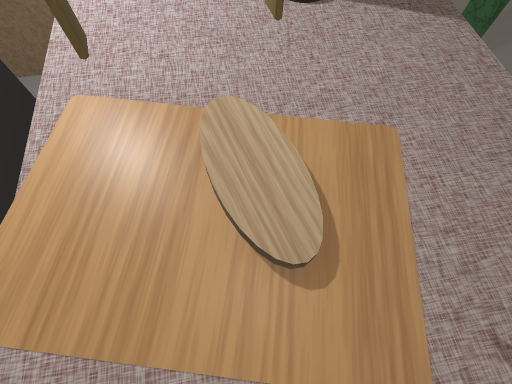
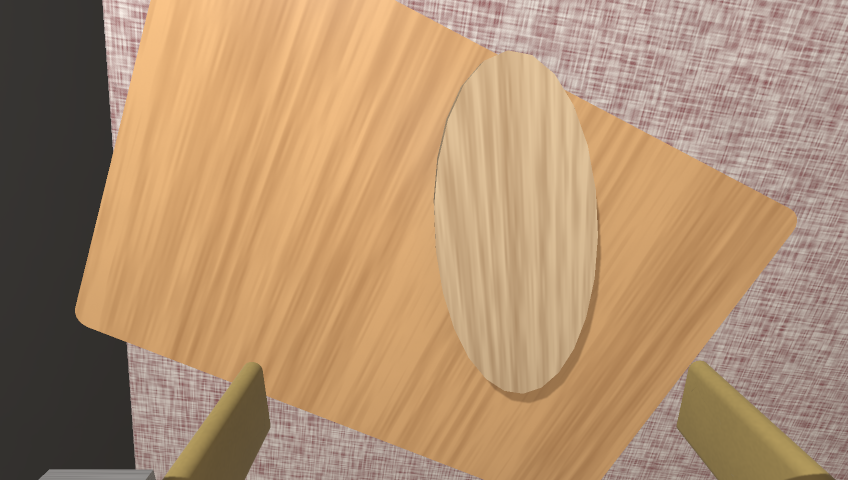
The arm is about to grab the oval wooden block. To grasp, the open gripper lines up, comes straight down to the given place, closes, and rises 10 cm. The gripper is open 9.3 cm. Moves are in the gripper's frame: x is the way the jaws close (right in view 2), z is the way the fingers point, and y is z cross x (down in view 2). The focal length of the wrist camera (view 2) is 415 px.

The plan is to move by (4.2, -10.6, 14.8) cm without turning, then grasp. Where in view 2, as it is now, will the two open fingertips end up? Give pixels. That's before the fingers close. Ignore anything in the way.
(437, 15) and (628, 12)

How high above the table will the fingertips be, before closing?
1.0 cm

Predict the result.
The fingers miss it, and close on air.
